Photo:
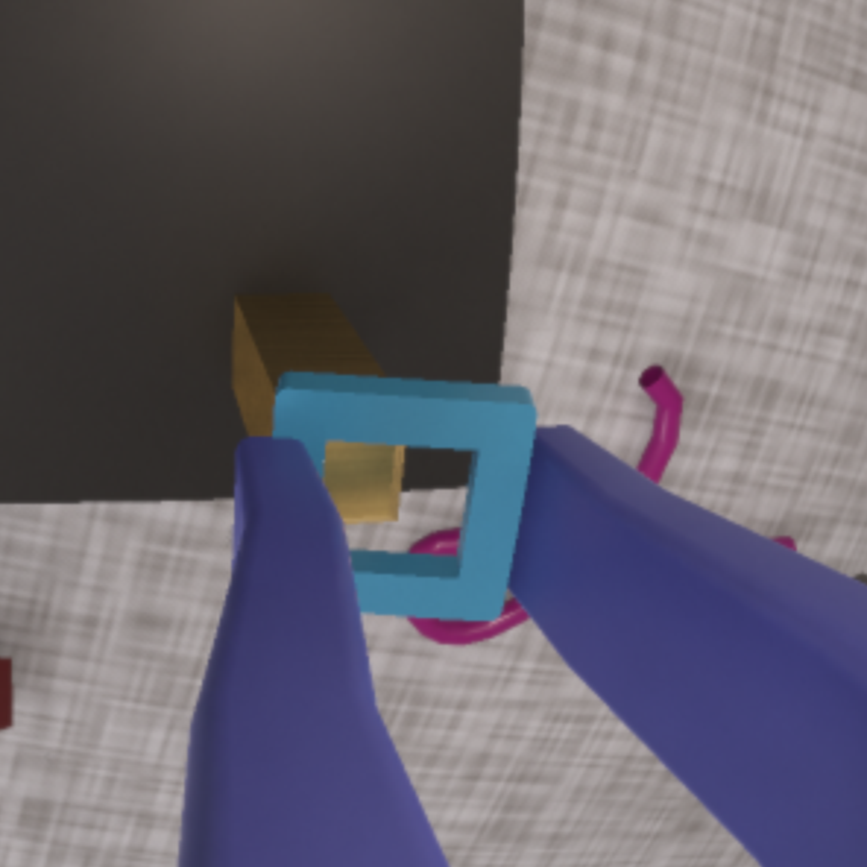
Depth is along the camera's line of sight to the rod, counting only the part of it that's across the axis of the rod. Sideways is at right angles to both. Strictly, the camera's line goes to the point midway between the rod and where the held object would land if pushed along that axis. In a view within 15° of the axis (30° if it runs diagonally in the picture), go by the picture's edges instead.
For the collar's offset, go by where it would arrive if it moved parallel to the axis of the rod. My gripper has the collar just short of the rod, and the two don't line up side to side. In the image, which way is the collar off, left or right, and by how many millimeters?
Right, 4.7 mm

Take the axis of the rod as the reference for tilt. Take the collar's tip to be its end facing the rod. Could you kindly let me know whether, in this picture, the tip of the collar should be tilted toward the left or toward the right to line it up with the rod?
The tip should be tilted toward the left.

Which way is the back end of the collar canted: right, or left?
It's canted left.

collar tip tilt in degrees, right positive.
13

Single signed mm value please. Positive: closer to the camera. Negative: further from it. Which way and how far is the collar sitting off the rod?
2.4
